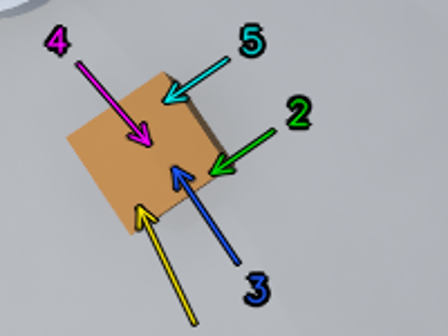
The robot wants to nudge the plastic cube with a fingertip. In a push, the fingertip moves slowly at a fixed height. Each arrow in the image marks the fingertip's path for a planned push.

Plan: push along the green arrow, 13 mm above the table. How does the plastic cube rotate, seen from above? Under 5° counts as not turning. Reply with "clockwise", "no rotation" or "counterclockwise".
clockwise
